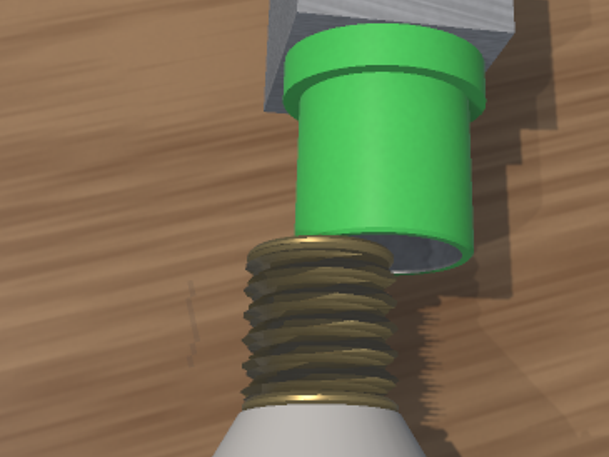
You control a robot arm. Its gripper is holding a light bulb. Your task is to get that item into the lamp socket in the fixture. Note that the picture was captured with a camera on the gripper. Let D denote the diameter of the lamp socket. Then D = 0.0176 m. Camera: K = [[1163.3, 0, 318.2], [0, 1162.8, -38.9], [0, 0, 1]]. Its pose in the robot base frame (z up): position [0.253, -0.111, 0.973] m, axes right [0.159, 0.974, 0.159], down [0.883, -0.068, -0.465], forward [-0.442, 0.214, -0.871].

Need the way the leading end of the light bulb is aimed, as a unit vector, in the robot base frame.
[-0.99, 0.17, -0.01]
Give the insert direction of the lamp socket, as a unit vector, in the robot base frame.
[-0.98, 0.19, 0.00]
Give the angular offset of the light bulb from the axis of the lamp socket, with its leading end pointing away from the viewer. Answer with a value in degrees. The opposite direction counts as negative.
+0.3
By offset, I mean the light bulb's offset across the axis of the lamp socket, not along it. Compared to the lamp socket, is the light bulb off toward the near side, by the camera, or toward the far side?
Toward the near side, 1.4 mm.
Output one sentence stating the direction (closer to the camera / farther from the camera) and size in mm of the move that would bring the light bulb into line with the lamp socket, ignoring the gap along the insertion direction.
Move it 1.4 mm farther from the camera.
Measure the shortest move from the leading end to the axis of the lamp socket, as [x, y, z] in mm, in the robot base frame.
[1.4, 7.1, -0.1]
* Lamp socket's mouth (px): (383, 255)
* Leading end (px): (320, 253)
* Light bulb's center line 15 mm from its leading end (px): (319, 395)
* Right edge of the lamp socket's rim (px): (461, 257)
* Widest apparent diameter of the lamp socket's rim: 156 px
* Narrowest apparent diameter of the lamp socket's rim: 40 px
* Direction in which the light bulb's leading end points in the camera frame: [0.01, -0.88, 0.48]
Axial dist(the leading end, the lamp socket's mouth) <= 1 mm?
Yes
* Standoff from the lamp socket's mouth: 0.3 mm
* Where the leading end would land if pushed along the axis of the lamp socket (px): (320, 250)
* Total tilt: 1.4°
